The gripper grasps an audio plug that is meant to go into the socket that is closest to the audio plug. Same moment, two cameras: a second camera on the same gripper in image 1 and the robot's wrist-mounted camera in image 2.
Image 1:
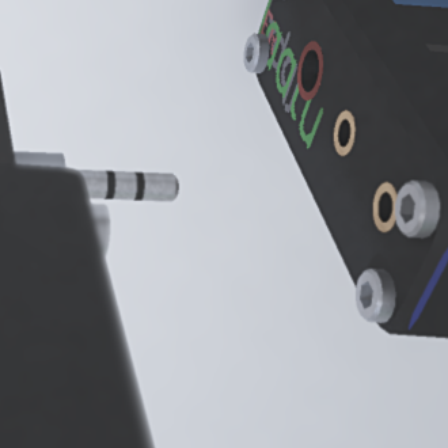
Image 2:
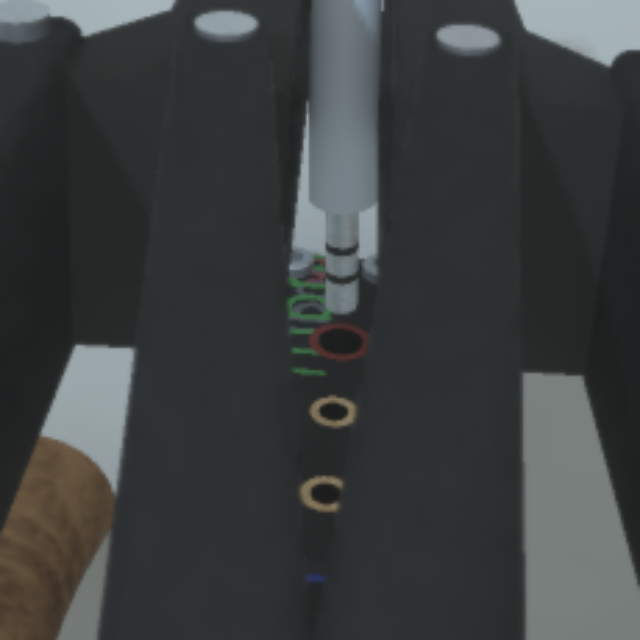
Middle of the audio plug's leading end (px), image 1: (176, 187)
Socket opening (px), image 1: (385, 207)
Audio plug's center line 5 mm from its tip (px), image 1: (134, 186)
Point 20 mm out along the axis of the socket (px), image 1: (221, 195)
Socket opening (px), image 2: (325, 493)
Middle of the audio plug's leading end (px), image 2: (340, 308)
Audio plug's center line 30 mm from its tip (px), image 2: (345, 58)
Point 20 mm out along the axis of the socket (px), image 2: (334, 352)
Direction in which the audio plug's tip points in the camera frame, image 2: [-0.01, 0.92, 0.40]
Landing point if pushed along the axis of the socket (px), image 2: (329, 491)
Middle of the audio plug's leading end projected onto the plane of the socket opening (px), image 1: (385, 202)
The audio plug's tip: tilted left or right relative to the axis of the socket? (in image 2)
Right
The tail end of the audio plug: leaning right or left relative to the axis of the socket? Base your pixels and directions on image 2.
Left
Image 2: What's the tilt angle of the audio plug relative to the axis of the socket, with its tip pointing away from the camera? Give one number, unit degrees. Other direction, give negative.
0
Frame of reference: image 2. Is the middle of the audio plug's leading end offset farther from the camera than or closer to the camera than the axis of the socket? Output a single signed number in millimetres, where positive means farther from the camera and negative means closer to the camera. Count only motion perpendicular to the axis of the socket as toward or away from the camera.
0.4
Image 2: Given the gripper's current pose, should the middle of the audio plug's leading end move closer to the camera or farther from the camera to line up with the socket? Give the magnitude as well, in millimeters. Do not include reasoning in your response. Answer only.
Closer, 0.4 mm
